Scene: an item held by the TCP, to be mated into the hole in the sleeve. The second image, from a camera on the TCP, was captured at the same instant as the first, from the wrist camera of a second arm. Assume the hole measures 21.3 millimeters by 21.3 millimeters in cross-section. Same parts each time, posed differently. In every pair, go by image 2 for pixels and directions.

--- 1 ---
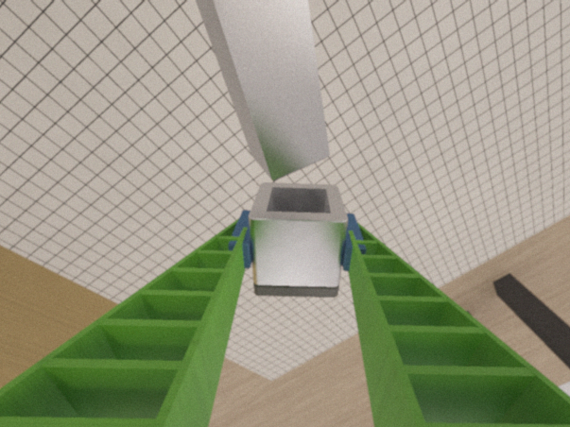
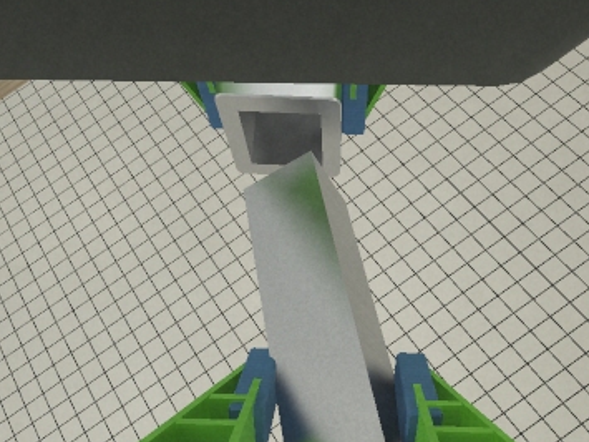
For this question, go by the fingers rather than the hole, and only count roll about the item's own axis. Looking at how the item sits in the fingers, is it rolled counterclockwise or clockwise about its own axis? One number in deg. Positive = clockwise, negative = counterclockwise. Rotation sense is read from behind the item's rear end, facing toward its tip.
-27
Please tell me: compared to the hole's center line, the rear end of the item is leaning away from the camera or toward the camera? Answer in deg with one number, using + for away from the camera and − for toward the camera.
-16
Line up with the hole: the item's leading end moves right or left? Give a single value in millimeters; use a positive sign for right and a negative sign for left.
-4.2
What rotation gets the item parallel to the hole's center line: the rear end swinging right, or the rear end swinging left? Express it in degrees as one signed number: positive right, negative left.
-11
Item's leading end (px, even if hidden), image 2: (295,192)
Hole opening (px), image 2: (283,140)
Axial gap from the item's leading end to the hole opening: 13.8 mm

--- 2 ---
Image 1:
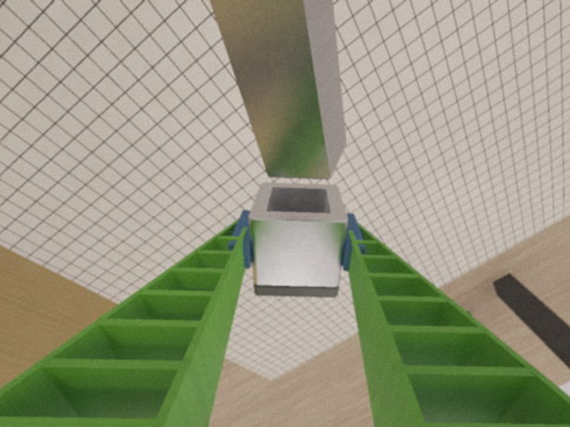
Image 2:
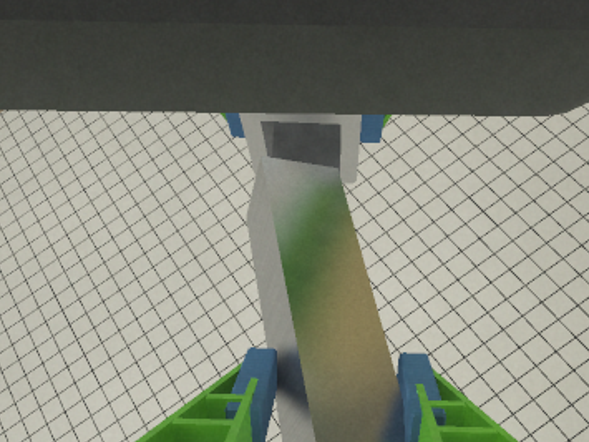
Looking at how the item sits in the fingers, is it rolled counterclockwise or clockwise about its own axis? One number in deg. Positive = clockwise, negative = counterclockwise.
19
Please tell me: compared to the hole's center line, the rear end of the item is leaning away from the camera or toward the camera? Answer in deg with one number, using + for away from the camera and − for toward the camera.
-14
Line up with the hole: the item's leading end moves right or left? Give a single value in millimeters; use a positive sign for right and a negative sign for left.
3.1
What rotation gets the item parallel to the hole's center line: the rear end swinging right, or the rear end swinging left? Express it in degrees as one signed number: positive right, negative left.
-12
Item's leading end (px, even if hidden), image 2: (289,190)
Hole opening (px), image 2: (303,149)
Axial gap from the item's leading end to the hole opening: 13.8 mm

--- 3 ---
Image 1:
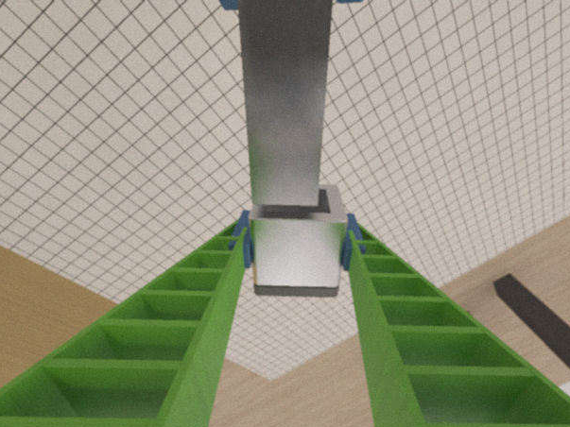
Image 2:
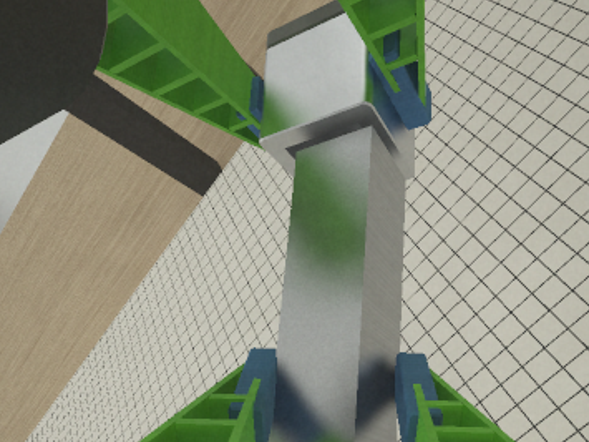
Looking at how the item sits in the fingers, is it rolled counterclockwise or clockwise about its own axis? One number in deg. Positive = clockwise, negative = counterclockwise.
-30
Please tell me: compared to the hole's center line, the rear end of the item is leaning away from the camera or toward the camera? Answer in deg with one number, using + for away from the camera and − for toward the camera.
-3
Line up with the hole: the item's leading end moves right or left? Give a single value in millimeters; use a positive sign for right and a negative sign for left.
-3.4
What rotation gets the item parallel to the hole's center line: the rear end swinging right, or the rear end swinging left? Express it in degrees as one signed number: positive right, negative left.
2
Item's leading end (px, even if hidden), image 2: (353,161)
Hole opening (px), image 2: (340,160)
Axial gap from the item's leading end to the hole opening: 2.6 mm

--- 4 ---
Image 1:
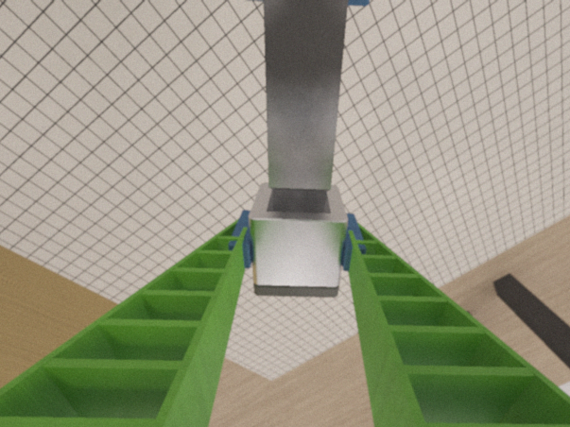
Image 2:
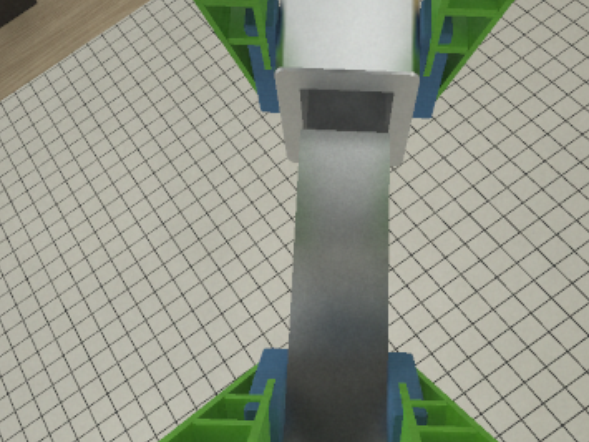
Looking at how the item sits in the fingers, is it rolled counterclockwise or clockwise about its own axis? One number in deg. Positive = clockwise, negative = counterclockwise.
0
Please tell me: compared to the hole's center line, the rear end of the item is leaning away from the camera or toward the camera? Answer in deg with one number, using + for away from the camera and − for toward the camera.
0
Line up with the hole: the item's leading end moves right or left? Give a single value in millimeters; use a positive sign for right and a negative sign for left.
0.2
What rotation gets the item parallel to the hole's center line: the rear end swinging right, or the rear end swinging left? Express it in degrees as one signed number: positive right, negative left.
0
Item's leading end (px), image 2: (344,156)
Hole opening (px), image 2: (345,124)
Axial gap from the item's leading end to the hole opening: 5.0 mm

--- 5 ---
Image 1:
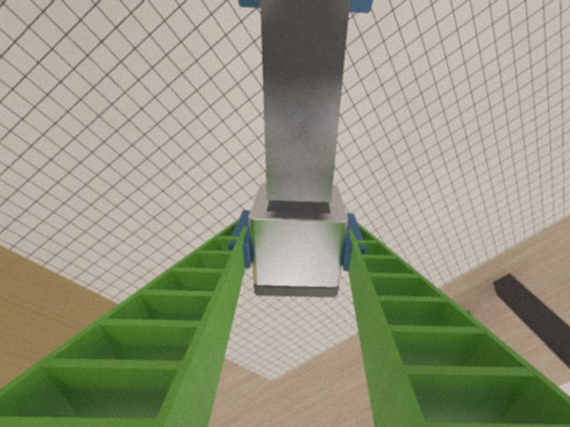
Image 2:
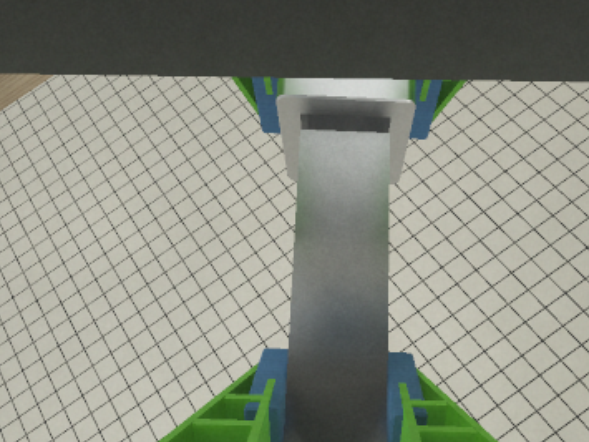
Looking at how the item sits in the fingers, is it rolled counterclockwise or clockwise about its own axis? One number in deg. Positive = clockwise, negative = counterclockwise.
0
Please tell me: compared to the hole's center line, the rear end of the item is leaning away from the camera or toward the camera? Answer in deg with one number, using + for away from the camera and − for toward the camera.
0
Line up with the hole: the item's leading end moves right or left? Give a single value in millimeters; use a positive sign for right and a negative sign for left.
0.0
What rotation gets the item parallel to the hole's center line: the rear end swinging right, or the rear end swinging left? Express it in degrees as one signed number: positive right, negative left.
0
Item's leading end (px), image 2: (344,156)
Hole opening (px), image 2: (344,146)
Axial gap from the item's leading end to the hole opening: 2.8 mm
